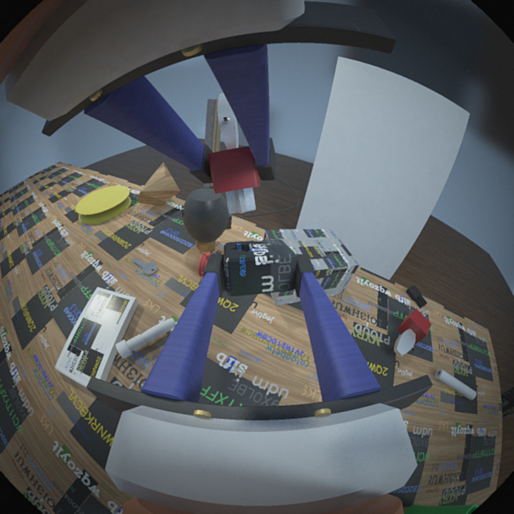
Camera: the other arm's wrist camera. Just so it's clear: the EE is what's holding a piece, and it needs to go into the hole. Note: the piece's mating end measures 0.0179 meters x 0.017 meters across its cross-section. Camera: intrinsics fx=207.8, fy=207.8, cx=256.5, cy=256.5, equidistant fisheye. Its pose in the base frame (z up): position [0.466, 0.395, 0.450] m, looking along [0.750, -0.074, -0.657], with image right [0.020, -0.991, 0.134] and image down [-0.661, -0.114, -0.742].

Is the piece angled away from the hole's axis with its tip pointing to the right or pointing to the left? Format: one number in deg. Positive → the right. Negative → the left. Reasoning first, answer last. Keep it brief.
Tip at [242, 211]
50 mm back along its center line: [230, 138]
If it were straight, that would be at [240, 137]
The difference has a component of 9.7 px to the left
At about 1.53 px/mm, that's 9.7 / 1.53 = 6.3 mm
Its back end leans asin(6.3 / 50) = 7° that way, so its tip points to the right
=> +7

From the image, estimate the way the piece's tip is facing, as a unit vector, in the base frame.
[-0.35, -0.28, -0.89]

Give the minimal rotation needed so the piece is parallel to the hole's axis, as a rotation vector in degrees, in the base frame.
[7, 0, -3]

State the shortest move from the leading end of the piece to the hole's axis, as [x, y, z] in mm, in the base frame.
[-4.8, -0.7, 2.0]

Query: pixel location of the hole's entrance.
[245, 246]

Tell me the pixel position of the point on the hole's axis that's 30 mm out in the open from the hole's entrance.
[243, 202]

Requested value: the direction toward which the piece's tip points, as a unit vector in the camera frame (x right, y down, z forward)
[0.15, 0.93, 0.35]

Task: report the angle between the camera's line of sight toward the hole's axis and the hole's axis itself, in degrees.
73

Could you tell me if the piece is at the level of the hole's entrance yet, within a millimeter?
no

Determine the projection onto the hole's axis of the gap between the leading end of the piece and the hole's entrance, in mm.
23.5

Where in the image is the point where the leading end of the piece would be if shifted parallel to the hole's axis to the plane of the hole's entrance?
[244, 244]
